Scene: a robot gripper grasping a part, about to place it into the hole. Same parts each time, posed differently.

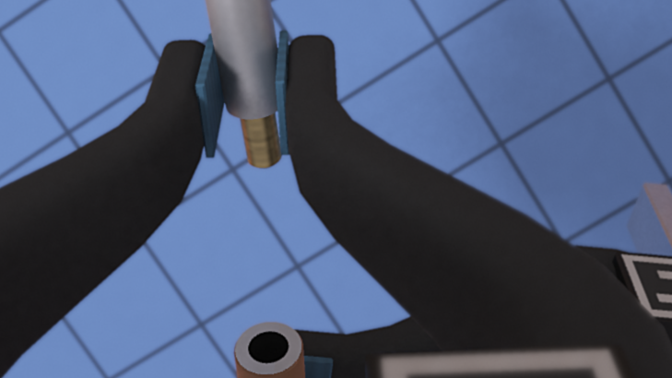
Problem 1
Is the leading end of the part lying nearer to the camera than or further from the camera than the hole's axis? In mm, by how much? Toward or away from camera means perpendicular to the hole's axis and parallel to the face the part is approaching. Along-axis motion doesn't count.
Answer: further, 19.5 mm
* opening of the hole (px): [268, 347]
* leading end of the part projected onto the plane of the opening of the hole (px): [273, 256]
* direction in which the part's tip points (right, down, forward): [0.09, 0.82, 0.56]
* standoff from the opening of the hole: 20.3 mm

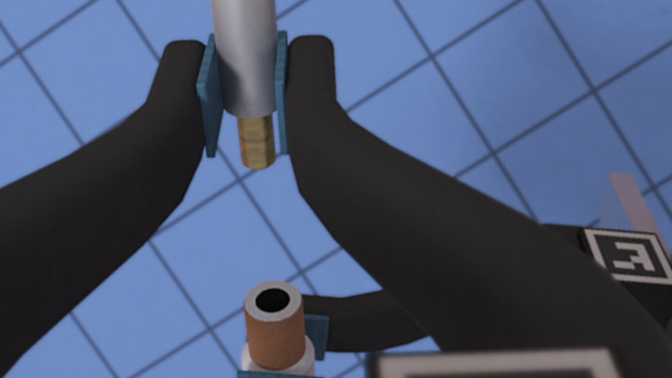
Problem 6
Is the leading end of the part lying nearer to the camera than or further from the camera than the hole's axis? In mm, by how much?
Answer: 0.0 mm
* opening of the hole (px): [272, 300]
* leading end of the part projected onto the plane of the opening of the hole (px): [272, 300]
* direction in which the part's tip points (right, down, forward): [0.04, 0.85, 0.53]
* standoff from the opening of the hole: 29.3 mm

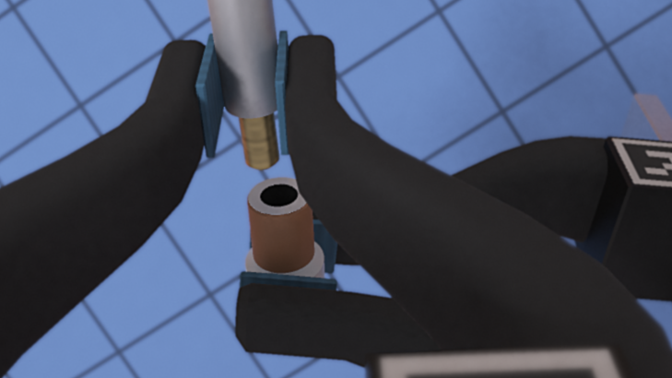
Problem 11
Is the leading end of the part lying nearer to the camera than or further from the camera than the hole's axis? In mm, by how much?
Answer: nearer, 0.5 mm
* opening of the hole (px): [279, 195]
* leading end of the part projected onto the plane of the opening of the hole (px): [266, 198]
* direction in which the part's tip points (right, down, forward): [0.07, 0.85, 0.53]
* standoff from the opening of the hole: 6.9 mm

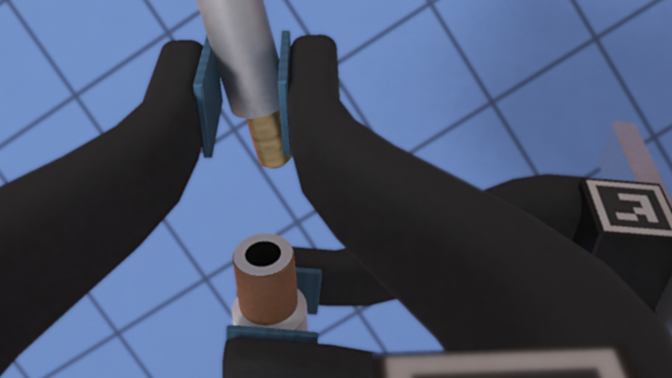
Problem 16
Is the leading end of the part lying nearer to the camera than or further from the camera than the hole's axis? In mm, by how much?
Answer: further, 0.4 mm
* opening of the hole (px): [263, 253]
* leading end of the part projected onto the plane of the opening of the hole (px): [284, 249]
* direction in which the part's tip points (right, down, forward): [0.20, 0.82, 0.53]
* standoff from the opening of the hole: 19.1 mm

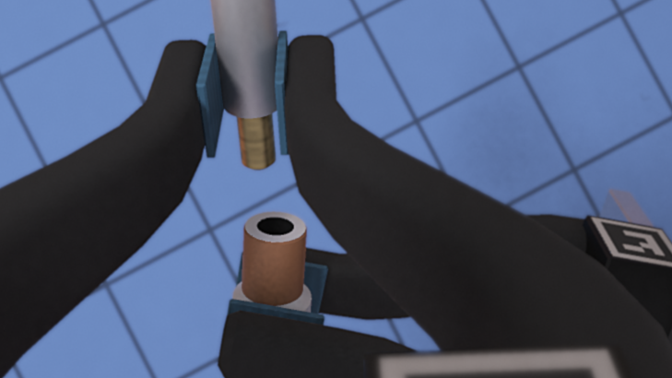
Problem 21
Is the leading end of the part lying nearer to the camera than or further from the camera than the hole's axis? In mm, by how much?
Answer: nearer, 2.1 mm
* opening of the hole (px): [275, 226]
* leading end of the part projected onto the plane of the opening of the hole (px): [256, 232]
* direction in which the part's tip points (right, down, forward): [0.04, 0.85, 0.53]
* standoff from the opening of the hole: 12.3 mm

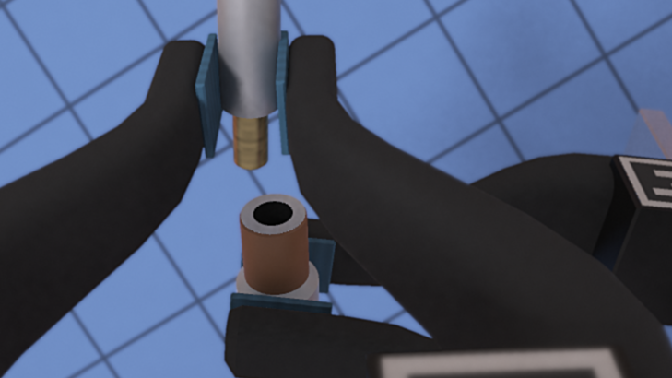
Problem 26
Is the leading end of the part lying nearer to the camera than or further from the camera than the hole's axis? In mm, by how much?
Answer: further, 6.1 mm
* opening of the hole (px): [273, 213]
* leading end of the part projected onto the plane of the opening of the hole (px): [253, 191]
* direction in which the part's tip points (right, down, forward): [-0.04, 0.85, 0.53]
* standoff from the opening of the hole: 5.4 mm

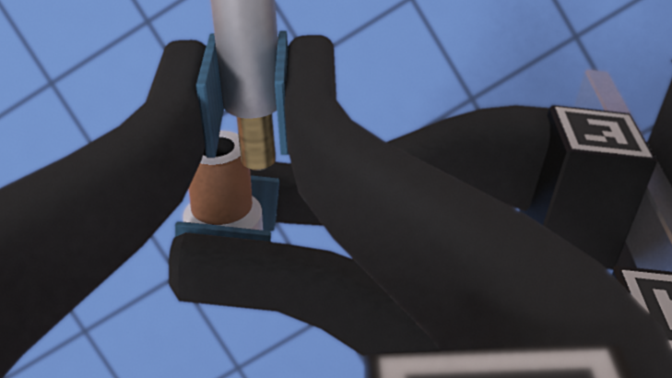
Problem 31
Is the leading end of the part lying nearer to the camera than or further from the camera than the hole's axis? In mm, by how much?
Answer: nearer, 6.8 mm
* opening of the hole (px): [215, 146]
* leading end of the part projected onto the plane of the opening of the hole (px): [259, 167]
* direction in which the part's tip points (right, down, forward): [0.04, 0.85, 0.53]
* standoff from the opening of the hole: 0.7 mm

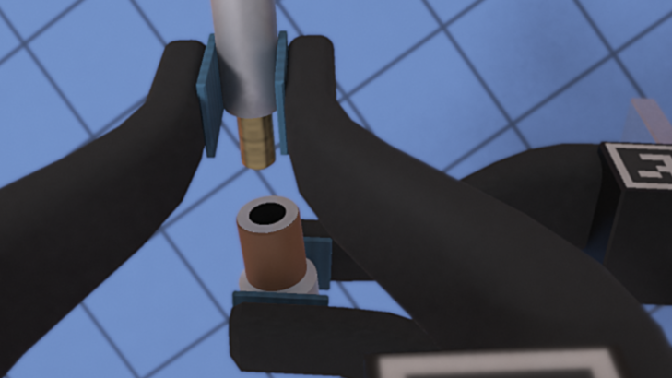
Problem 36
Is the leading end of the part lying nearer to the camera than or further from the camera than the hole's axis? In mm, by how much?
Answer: nearer, 0.2 mm
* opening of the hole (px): [267, 213]
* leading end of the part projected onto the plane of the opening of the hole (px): [267, 214]
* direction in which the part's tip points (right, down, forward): [0.04, 0.85, 0.53]
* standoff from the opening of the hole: 10.0 mm
